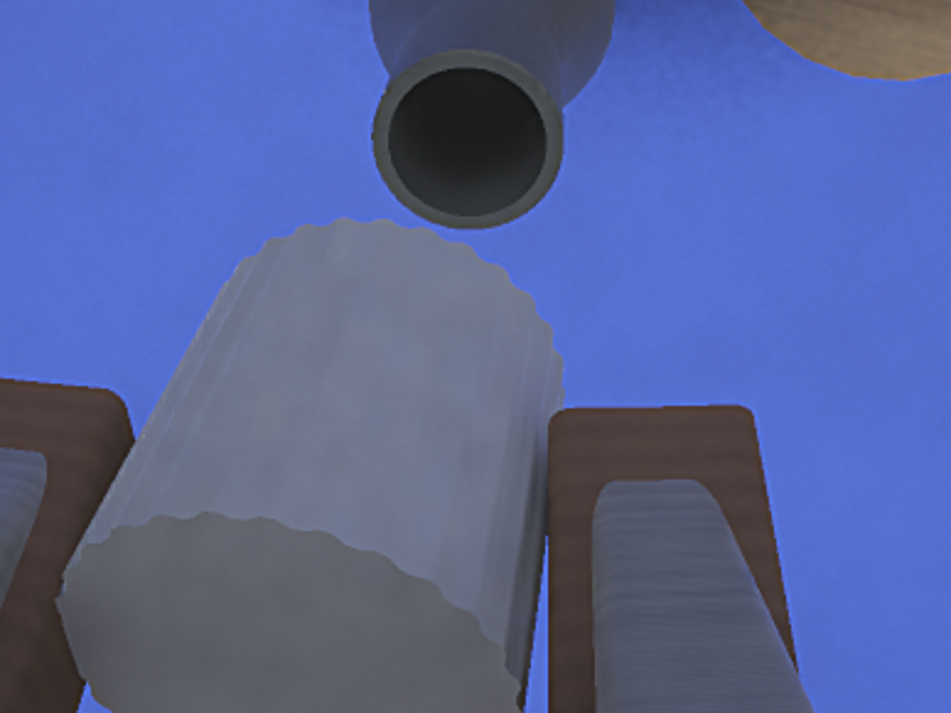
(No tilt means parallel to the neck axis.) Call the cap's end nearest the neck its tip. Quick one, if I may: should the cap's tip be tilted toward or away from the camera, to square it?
Away

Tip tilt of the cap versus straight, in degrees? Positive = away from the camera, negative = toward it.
-8°

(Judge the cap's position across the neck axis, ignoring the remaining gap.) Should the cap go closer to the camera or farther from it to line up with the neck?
Closer

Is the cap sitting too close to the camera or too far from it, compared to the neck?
Too far

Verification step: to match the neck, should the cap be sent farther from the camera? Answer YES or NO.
NO

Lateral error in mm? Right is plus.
-2.4 mm

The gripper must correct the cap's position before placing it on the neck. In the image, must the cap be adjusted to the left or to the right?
To the right

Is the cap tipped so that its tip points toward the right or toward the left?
Its tip points toward the right.

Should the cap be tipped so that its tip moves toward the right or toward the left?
Its tip should move toward the left.

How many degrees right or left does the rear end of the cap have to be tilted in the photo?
3° right.
